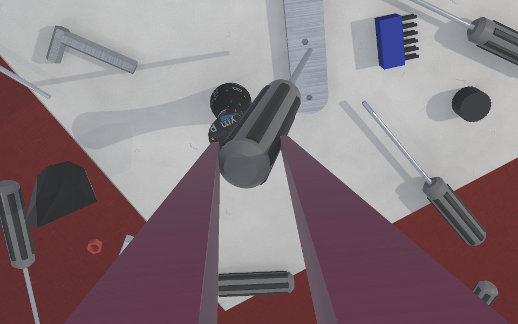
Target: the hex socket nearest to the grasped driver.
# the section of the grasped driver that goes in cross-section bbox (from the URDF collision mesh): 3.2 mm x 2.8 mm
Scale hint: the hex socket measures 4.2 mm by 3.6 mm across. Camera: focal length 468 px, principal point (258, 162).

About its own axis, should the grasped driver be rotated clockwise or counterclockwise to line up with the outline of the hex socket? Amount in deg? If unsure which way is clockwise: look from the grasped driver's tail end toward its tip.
Unclear from this view: probably between 24 degrees clockwise and 23 degrees counterclockwise. I'd look again from closer, or from another side.
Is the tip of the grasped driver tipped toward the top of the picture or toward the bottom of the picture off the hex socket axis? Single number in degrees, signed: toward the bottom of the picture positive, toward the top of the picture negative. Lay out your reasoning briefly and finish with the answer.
Tip at (310, 50)
50 mm back along its center line: (296, 73)
If it were straight, that would be at (325, 72)
The difference has a component of 2.1 px toward the bottom of the picture
At about 2.0 px/mm, that's 2.1 / 2.0 = 1.0 mm
Its tail end leans asin(1.0 / 50) = 1° that way, so its tip points toward the top of the picture
Final answer: -1
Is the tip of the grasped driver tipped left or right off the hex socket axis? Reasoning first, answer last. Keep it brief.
Tip at (310, 50)
50 mm back along its center line: (296, 73)
If it were straight, that would be at (325, 72)
The difference has a component of 28.6 px left
At about 2.01 px/mm, that's 28.6 / 2.01 = 14.2 mm
Its tail end leans asin(14.2 / 50) = 16° that way, so its tip points right
Final answer: Right
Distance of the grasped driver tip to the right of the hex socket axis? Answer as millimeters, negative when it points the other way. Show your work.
Tip at (310, 50), hex socket at (305, 41)
Gap along the axis ≈ 24.8 mm
Pushed straight in, it lands at (304, 41)
Its miss has a component of 0.9 px left
Scale that way ≈ 1.56 px/mm
Offset = 0.9 / 1.56 = 0.6 mm
Final answer: -0.6
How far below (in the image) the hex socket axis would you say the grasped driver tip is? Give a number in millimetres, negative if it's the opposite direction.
0.0
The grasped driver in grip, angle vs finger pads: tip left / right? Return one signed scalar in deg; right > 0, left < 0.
17
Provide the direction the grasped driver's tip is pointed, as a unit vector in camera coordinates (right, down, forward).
[0.23, -0.44, 0.87]
